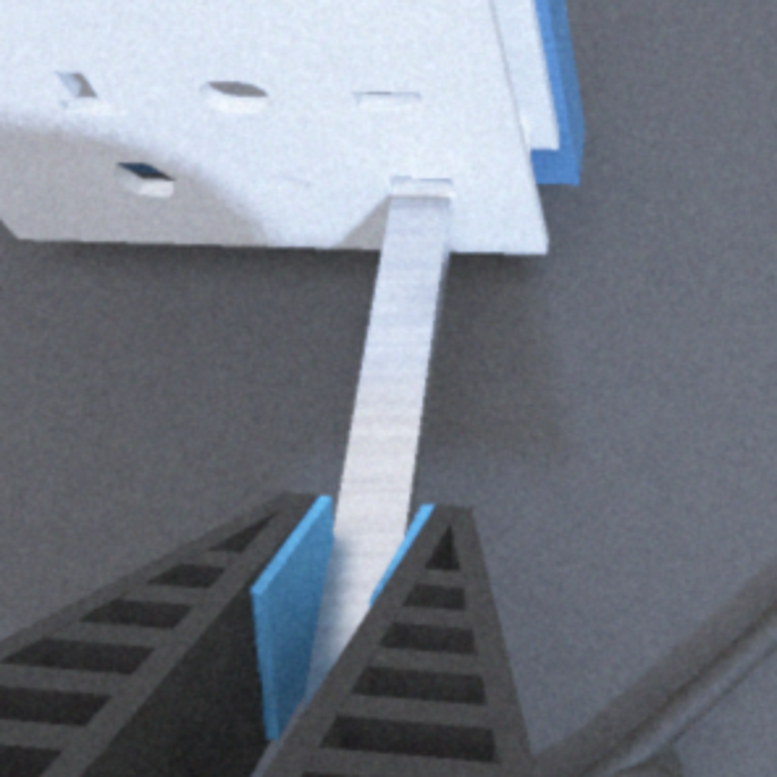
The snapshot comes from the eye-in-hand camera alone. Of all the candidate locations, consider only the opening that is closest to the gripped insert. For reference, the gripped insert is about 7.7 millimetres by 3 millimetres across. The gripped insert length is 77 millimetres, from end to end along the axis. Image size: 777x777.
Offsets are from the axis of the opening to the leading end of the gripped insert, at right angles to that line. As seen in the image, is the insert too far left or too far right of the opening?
Too far right
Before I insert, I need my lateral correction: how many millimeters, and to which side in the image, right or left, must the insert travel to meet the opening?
0.7 mm, left
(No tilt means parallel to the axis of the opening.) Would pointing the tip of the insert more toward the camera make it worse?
No
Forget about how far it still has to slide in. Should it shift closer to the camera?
Yes
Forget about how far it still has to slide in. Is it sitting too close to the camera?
No
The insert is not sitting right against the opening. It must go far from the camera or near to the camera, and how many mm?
Near to the camera, by 1.7 mm.
